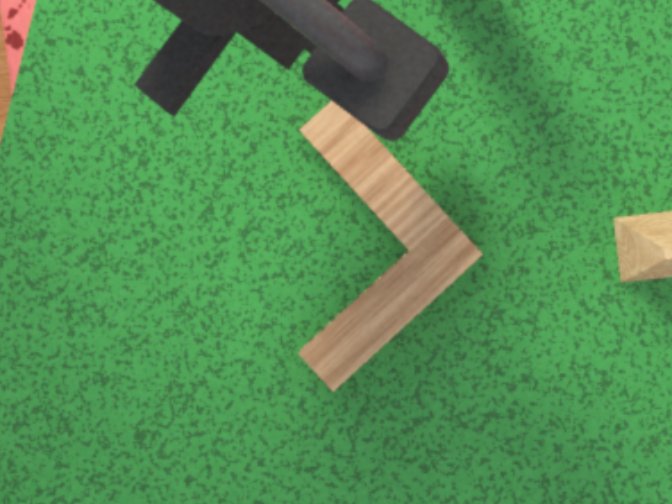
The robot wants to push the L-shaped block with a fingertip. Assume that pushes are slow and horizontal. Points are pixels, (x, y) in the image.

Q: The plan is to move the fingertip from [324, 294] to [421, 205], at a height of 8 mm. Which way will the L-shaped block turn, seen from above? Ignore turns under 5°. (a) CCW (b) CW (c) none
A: c
